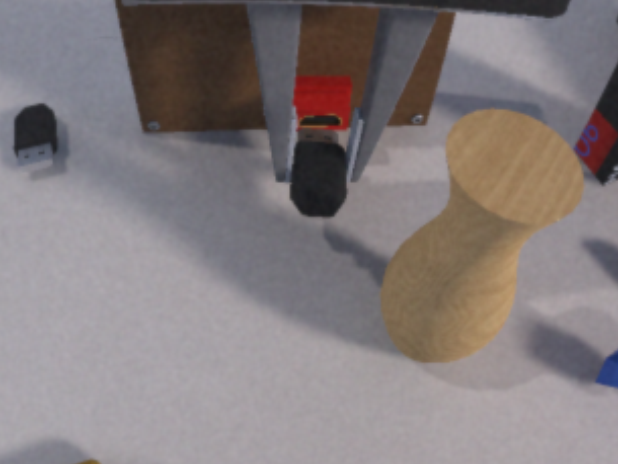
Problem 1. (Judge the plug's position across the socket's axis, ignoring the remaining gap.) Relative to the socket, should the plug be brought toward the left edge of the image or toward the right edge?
It should be brought toward the right edge.

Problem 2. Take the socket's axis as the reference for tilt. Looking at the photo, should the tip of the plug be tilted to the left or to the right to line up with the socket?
To the left.

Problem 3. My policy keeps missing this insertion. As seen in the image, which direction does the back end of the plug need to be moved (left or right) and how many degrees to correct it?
Right, 5 degrees
